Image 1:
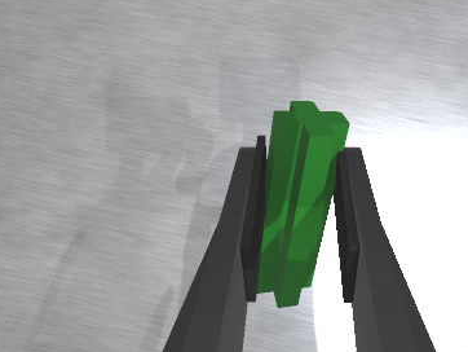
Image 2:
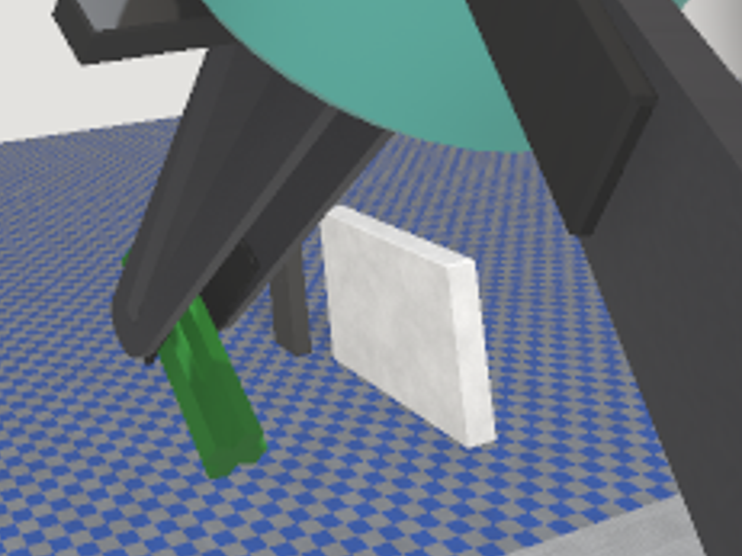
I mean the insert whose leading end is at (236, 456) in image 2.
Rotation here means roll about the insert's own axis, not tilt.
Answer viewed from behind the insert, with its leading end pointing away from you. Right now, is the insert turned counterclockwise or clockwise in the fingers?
counterclockwise
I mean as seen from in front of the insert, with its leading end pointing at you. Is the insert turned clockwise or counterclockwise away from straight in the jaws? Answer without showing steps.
clockwise
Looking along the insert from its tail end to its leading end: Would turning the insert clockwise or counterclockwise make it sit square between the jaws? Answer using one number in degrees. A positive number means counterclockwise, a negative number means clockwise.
-16
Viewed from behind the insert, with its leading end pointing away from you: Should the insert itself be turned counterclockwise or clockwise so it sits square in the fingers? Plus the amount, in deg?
16 degrees clockwise
